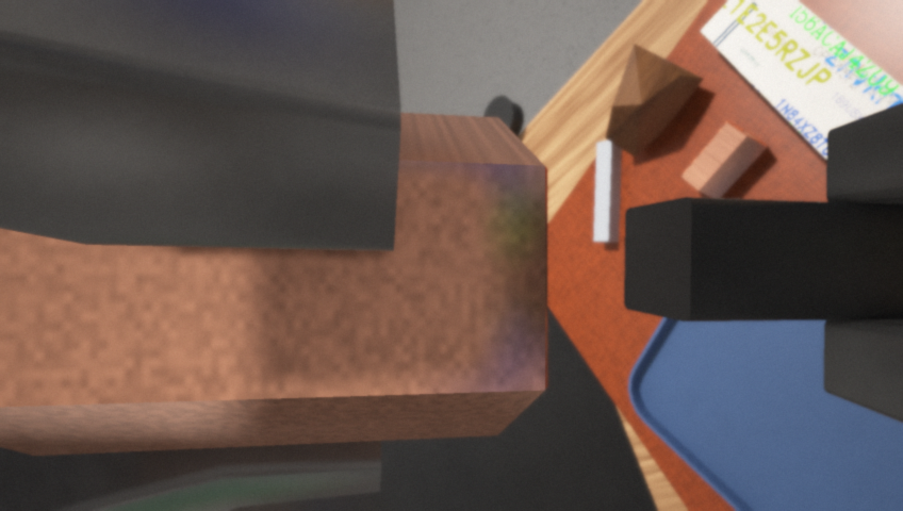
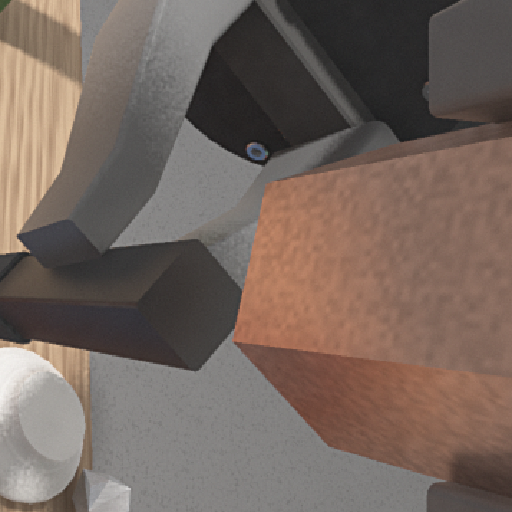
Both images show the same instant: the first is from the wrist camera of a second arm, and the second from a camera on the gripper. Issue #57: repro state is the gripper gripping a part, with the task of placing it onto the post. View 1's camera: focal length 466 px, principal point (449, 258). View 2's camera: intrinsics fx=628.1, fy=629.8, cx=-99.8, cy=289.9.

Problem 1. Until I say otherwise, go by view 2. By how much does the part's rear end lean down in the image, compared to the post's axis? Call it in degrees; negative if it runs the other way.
0.6
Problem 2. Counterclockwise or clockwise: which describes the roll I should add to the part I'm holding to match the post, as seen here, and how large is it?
Counterclockwise, 28.3°.
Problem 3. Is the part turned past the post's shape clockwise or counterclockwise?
clockwise
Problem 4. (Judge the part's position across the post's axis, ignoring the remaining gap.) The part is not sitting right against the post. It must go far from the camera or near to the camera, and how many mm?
Near to the camera, by 4.1 mm.
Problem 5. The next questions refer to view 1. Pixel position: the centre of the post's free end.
(653, 259)
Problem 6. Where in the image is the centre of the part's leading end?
(501, 275)
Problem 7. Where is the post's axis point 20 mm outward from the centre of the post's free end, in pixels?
(480, 257)
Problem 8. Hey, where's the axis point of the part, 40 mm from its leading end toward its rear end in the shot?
(51, 273)
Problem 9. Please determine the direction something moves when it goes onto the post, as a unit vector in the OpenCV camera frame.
[0.99, 0.01, 0.15]
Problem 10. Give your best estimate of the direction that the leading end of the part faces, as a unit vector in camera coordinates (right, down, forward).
[0.99, 0.01, 0.14]
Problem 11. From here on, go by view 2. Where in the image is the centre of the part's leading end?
(357, 294)
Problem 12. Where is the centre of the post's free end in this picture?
(195, 305)
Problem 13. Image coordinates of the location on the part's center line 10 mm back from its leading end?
(465, 296)
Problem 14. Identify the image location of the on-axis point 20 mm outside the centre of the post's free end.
(334, 310)
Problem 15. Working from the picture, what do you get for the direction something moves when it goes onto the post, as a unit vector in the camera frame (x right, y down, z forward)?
[-0.23, -0.01, 0.97]
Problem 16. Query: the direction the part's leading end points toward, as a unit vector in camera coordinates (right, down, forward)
[-0.22, -0.02, 0.98]
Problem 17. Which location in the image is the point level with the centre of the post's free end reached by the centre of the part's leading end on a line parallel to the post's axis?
(223, 292)
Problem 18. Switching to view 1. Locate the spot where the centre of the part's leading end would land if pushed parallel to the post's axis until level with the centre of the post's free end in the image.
(676, 276)
